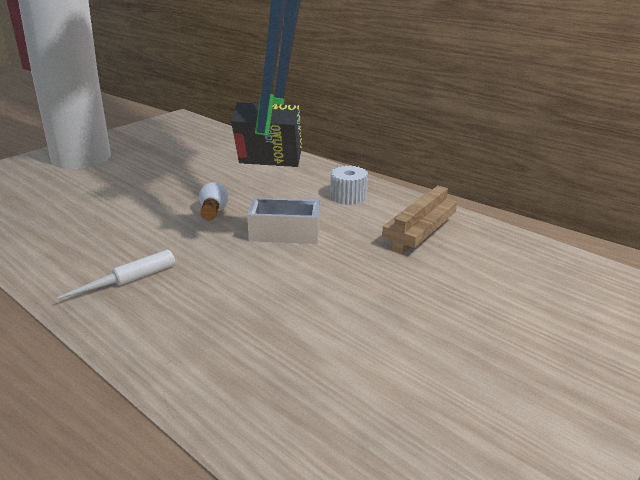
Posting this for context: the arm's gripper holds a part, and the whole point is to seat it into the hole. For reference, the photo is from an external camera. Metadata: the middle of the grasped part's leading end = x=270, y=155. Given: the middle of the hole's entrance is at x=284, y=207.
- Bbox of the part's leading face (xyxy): [238, 144, 301, 167]
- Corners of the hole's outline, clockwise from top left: x=258, y=200, x=313, y=202, x=311, y=214, x=254, y=212
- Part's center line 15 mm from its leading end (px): x=268, y=140
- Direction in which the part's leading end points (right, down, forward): [0.03, 0.61, 0.79]
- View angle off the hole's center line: 63°
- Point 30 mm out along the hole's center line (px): x=283, y=172
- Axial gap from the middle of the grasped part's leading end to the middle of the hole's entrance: 46.0 mm
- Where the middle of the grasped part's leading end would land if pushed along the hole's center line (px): x=272, y=210
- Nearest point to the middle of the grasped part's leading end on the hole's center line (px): x=283, y=152

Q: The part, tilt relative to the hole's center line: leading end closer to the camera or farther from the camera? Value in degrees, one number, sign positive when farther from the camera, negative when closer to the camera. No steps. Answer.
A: 22

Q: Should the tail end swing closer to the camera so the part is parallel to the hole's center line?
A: No

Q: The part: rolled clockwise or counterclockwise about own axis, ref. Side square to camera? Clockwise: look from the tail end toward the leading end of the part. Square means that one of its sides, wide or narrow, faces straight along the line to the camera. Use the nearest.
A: Clockwise

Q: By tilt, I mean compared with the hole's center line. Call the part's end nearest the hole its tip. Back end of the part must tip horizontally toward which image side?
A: Right

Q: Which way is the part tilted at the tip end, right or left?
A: Right

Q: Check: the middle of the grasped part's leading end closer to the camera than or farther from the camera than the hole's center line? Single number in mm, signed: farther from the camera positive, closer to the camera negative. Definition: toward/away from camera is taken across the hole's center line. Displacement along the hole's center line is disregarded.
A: -5.8
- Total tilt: 22°
